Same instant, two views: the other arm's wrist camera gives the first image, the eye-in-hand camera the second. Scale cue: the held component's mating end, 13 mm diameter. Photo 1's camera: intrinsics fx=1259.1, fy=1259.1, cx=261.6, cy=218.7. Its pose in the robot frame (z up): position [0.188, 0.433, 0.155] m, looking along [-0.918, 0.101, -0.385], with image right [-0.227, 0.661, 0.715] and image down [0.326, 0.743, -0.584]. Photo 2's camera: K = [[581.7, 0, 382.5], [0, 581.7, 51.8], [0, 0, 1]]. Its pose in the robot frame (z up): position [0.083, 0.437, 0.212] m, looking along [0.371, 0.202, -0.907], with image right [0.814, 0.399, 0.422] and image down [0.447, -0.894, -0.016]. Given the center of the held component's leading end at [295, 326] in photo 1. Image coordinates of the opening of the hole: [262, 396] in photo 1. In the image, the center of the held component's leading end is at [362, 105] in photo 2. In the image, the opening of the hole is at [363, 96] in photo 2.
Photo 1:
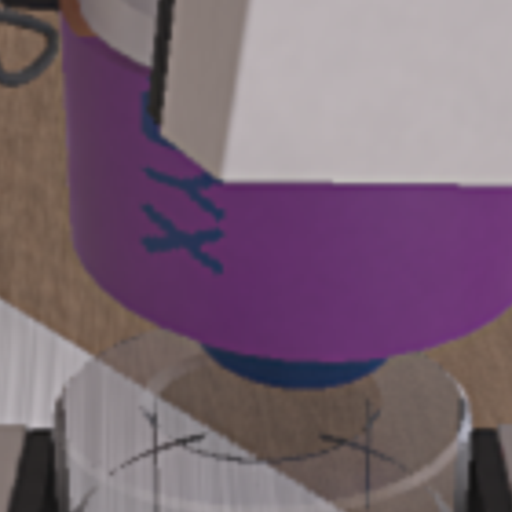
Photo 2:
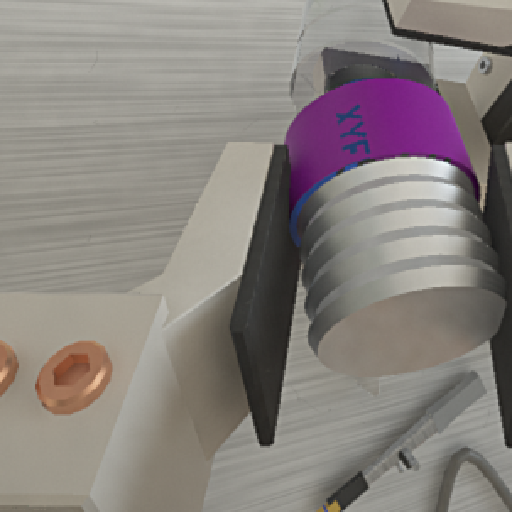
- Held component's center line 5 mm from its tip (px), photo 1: [301, 257]
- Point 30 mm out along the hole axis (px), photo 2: [355, 254]
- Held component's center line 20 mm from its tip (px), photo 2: [386, 209]
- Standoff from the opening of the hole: 4.4 mm
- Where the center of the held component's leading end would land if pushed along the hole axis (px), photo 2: [363, 87]
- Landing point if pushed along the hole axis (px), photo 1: [295, 391]
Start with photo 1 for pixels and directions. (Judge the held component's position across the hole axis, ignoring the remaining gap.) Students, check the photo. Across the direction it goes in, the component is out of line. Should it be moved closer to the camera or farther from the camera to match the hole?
Closer
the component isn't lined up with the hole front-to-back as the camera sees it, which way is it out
back, away from the camera
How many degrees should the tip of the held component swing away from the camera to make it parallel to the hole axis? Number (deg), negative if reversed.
-11
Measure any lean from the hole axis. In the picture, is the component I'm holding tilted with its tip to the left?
Yes
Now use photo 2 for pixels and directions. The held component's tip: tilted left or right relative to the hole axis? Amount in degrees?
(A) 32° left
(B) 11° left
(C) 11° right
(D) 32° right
B
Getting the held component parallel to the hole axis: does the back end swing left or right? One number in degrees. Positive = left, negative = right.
11
